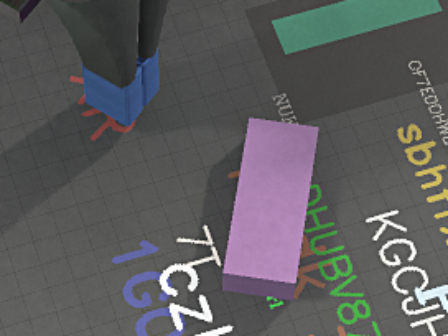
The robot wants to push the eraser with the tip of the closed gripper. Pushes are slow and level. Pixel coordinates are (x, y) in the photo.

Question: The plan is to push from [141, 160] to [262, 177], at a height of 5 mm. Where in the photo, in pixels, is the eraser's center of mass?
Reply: [270, 207]

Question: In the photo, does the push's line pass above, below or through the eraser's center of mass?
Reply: Above it

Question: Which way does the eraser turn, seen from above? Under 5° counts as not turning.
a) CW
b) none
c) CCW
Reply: a
